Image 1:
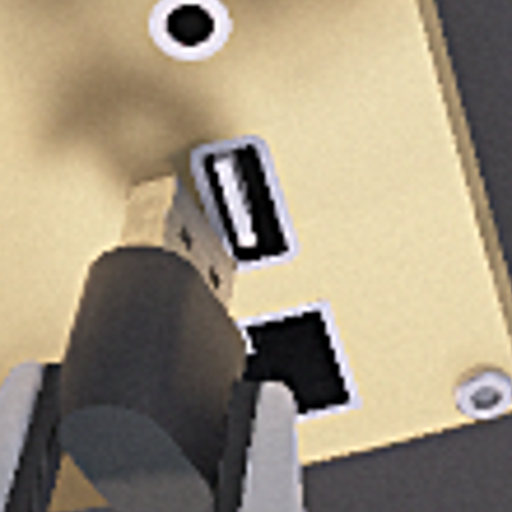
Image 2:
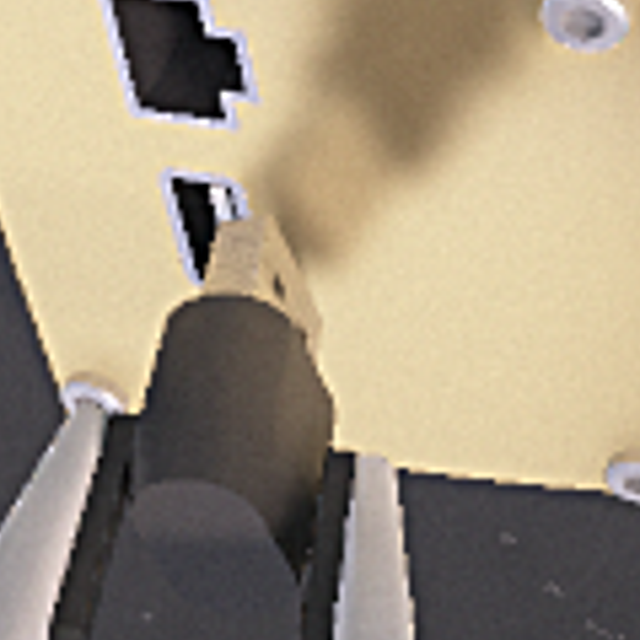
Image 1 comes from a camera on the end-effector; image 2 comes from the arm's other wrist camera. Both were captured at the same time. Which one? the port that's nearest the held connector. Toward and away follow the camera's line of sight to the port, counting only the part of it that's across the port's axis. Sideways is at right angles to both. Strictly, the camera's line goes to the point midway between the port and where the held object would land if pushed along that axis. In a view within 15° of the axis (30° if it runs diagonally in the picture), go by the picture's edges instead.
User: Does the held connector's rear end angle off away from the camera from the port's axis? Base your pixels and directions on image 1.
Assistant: yes
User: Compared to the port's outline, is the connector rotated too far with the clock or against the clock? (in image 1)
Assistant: against
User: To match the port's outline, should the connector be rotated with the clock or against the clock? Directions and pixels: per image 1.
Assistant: with
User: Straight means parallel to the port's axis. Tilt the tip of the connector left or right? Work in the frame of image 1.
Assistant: Left
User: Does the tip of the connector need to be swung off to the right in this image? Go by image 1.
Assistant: No.
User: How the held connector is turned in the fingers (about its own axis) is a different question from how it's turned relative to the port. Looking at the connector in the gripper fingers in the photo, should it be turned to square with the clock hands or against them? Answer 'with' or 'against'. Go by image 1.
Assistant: with
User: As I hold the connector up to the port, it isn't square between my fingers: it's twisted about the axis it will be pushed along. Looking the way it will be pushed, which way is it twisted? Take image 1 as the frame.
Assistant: Counterclockwise
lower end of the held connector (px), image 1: (185, 226)
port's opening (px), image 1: (245, 205)
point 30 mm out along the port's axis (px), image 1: (278, 381)
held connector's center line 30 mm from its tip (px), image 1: (137, 453)
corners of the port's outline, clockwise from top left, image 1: (200, 155), (255, 143), (289, 252), (235, 264)
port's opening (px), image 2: (214, 234)
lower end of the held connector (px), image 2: (271, 271)
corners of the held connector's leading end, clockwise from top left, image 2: (217, 220), (272, 211), (324, 320), (270, 329)
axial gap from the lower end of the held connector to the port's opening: 2.7 mm
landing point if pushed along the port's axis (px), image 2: (281, 249)
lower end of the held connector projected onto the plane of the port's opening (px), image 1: (183, 212)
